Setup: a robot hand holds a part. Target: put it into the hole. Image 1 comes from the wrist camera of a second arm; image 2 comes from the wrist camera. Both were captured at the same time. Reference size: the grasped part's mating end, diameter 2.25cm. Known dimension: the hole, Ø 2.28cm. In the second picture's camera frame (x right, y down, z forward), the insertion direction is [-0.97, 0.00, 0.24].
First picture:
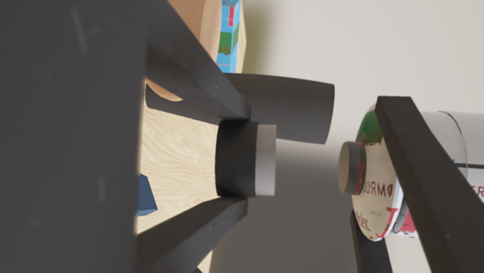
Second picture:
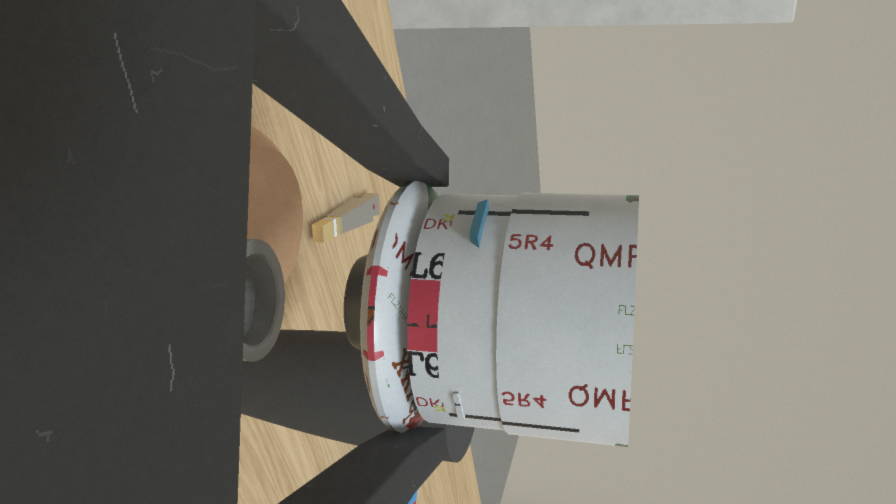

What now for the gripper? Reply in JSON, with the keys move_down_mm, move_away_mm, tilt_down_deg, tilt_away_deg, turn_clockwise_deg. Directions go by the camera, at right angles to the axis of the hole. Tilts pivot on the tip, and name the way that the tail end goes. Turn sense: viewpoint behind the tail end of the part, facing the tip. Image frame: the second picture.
{"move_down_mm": -0.2, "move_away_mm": 2.8, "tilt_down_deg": -3, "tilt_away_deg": 1, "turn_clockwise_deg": 0}
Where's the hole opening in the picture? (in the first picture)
(275, 160)
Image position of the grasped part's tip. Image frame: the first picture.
(343, 167)
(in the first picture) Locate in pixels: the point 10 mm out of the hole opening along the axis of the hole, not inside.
(298, 160)
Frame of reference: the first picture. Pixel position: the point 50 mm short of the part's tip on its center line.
(464, 176)
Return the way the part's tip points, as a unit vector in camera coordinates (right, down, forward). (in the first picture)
[-1.00, -0.07, 0.06]
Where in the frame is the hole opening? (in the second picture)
(257, 299)
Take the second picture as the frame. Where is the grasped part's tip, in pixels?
(361, 301)
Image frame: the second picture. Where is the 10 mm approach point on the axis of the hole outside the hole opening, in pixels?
(293, 300)
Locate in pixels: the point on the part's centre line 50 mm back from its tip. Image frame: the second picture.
(575, 315)
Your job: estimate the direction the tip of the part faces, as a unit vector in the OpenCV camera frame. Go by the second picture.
[-0.97, -0.04, 0.25]
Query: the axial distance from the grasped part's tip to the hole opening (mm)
29 mm
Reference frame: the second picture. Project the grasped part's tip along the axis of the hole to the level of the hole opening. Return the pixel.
(251, 300)
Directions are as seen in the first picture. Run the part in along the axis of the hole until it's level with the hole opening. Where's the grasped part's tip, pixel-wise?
(275, 164)
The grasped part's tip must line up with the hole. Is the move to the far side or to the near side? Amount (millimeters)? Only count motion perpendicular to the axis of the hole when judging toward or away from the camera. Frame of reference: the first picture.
far side, 2 mm
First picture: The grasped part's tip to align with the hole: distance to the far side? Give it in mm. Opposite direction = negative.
2
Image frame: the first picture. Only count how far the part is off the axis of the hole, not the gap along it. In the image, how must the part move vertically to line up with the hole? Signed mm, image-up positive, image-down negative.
+2 mm
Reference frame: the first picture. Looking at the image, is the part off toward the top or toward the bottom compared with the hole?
It's off toward the bottom of the image.
